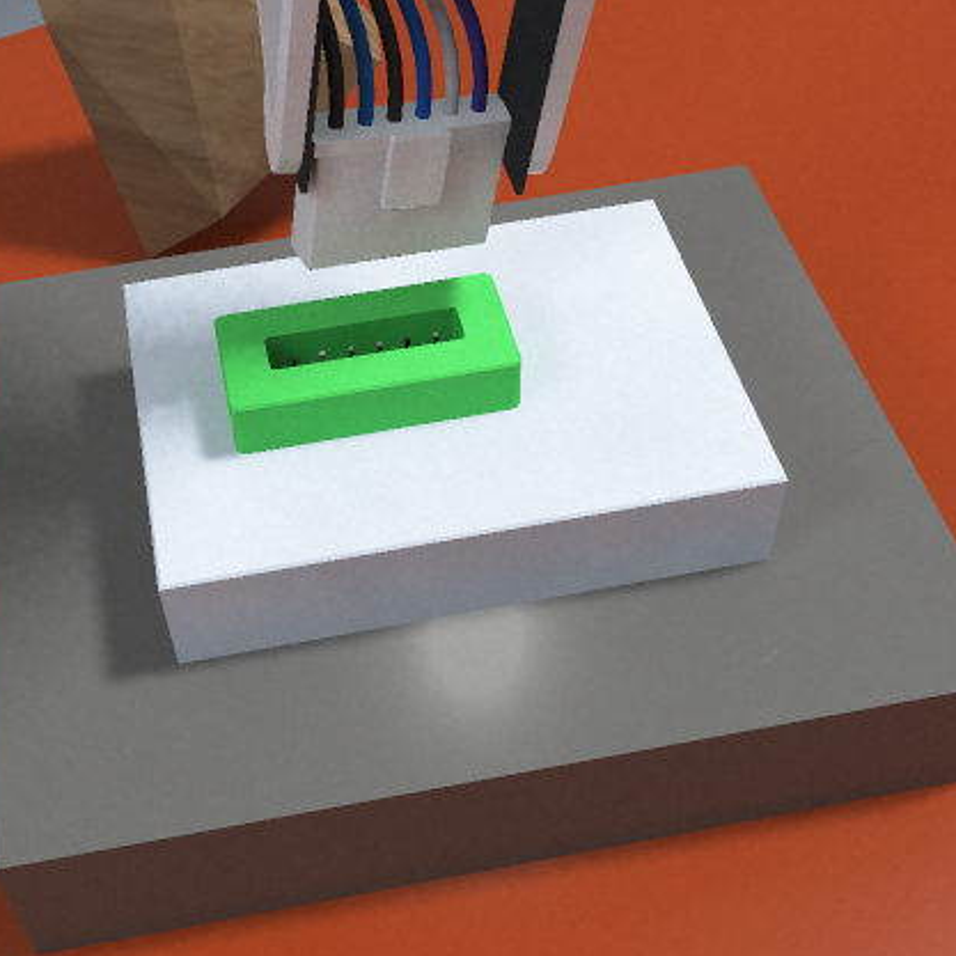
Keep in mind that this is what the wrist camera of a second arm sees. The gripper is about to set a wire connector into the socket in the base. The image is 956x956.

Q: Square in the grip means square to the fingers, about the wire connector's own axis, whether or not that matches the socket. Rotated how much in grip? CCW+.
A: +13°
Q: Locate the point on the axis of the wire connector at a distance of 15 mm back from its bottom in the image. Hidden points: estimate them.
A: (403, 149)
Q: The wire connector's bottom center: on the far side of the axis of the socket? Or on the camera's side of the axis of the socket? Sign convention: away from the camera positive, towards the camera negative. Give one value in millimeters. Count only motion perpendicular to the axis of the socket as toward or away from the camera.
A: +8
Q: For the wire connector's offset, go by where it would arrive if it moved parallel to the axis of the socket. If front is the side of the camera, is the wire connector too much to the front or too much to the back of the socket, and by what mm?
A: Too much to the back, 8 mm.
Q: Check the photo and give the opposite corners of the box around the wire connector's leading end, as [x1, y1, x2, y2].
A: [289, 218, 487, 272]
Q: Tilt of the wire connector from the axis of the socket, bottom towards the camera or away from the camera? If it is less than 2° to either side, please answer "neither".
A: towards
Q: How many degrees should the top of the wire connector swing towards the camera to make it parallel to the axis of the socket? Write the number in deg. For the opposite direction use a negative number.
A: +4
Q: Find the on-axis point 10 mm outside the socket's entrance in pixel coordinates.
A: (360, 283)
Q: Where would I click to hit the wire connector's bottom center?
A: (389, 244)
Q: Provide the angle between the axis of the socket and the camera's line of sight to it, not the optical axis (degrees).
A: 48°
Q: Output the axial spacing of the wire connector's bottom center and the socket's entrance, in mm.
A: 10 mm
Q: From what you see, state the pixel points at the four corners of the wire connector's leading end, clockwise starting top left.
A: (289, 244), (467, 218), (487, 244), (306, 272)
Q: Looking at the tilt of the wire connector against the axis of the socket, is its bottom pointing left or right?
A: left
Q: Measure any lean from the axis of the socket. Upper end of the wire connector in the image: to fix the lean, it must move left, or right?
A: left
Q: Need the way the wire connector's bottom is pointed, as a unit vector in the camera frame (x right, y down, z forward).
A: [-0.12, 0.65, 0.75]
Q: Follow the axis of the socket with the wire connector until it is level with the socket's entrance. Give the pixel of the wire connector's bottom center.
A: (392, 297)
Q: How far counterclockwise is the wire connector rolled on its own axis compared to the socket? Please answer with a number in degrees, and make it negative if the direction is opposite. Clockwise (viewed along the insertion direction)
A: +13
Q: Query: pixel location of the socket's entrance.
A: (364, 338)
